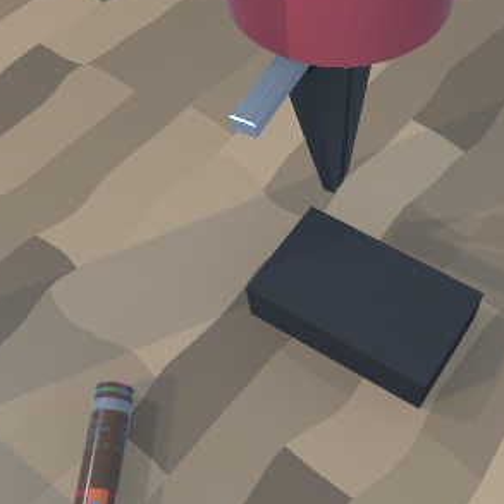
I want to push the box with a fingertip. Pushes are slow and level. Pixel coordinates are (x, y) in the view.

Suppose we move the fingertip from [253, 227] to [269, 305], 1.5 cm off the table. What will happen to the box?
It slides, and turns counterclockwise by about 15° (seen from above).
